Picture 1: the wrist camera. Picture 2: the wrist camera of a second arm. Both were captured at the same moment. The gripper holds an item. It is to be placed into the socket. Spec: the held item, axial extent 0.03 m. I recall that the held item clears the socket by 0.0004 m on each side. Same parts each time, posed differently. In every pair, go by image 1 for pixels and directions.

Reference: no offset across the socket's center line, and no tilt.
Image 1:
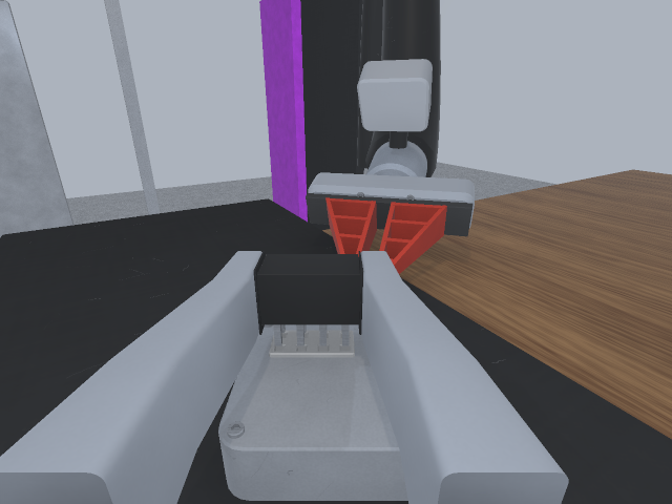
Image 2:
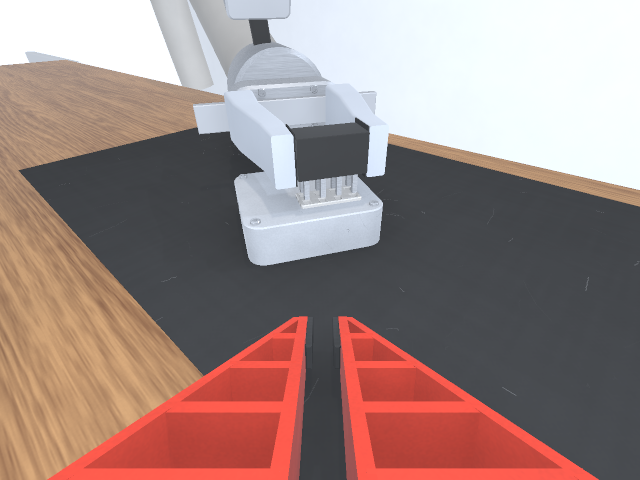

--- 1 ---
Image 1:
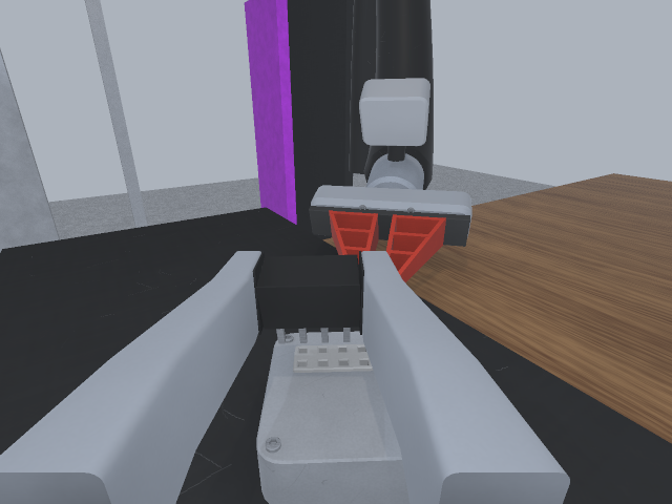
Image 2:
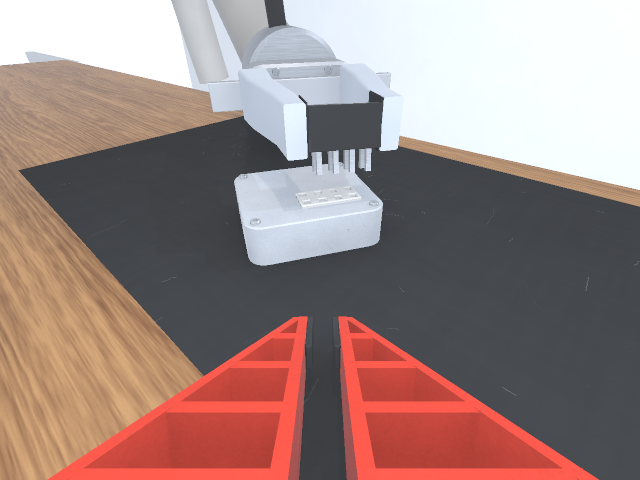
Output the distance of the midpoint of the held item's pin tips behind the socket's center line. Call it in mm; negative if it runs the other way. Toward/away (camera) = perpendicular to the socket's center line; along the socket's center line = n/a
-0.5

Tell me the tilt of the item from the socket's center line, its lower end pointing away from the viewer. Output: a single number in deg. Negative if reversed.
+11

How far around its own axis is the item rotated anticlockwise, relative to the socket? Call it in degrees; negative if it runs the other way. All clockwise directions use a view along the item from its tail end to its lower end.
-2

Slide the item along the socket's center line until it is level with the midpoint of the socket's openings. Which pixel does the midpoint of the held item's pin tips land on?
[315, 357]

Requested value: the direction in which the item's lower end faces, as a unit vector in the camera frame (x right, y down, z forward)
[0.03, 0.83, 0.56]
